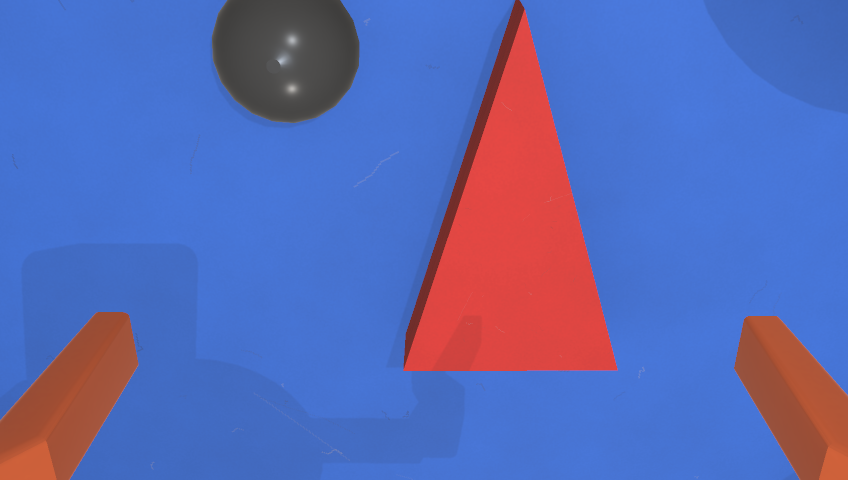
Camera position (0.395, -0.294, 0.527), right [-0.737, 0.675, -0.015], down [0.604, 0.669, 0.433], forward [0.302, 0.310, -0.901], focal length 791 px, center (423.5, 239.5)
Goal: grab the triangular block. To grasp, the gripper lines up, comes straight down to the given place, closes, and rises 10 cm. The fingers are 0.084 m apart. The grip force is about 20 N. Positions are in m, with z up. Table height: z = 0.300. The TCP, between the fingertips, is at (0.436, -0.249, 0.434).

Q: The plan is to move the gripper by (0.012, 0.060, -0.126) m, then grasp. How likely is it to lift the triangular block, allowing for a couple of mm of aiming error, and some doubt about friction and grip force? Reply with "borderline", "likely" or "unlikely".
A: likely

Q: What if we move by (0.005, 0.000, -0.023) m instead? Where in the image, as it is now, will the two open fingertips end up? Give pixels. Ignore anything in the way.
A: (162, 282) and (667, 285)

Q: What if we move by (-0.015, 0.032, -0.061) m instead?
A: (390, 238) and (781, 240)

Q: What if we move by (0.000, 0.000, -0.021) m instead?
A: (178, 269) and (693, 272)

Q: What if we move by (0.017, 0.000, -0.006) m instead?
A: (79, 380) and (630, 384)

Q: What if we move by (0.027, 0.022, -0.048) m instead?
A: (212, 351) and (606, 354)
